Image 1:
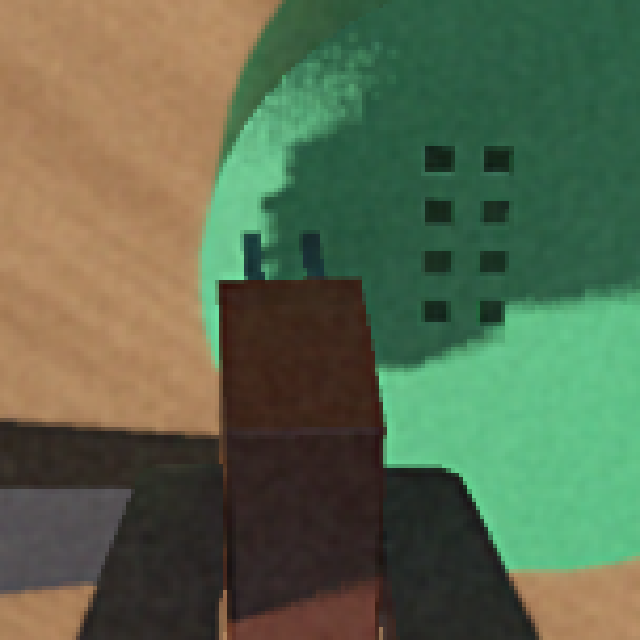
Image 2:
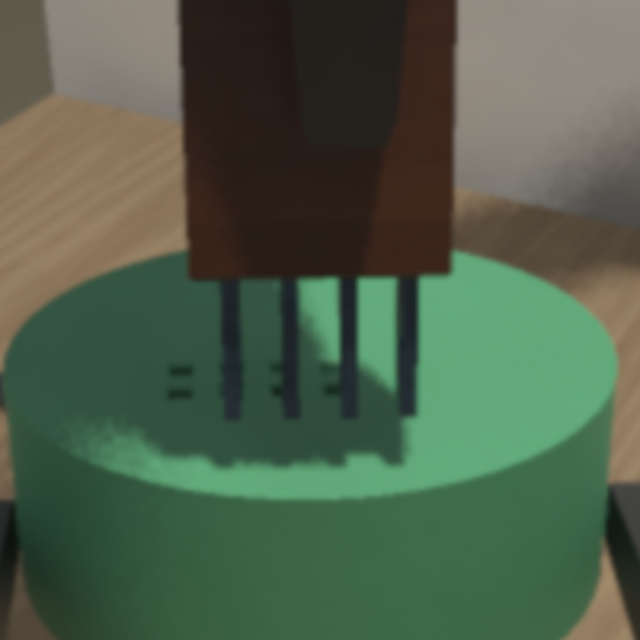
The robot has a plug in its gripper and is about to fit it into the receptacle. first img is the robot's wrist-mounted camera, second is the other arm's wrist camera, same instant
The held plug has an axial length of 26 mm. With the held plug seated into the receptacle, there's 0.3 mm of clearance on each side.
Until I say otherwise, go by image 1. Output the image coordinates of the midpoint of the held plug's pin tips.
(280, 316)
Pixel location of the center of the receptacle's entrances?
(465, 238)
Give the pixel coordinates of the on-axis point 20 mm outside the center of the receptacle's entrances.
(470, 405)
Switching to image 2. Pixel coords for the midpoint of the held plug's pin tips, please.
(319, 405)
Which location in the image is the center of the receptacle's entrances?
(257, 378)
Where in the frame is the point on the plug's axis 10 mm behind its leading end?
(318, 246)
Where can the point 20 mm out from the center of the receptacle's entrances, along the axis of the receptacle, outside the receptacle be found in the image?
(250, 89)
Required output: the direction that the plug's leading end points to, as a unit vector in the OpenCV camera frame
[0.02, 0.93, 0.36]
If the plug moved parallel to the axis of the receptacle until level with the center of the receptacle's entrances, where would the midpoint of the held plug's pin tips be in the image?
(320, 456)
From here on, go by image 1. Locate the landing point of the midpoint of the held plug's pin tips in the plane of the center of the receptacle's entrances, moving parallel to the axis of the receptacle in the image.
(283, 289)
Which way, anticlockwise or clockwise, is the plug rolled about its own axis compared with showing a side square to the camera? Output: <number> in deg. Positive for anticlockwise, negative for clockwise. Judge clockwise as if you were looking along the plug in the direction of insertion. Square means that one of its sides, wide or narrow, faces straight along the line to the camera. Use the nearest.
-5.4
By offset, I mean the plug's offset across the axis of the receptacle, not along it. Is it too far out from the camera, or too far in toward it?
Too far out from the camera, 4.1 mm.
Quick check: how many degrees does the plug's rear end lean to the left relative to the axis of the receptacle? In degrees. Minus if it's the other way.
-6.2
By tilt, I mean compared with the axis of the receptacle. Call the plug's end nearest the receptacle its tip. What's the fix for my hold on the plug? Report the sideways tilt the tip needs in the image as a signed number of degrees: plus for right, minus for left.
6.2°
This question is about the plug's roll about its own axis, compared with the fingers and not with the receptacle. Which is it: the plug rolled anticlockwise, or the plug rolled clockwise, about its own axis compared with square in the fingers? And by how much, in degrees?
Anticlockwise, 0.8°
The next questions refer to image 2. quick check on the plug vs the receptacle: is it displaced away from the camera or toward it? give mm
toward the camera, 11.1 mm
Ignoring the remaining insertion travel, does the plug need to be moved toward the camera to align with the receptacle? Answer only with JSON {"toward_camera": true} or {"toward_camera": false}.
{"toward_camera": false}
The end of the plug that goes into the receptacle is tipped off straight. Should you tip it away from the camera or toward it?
away
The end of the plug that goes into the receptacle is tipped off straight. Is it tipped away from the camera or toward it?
toward
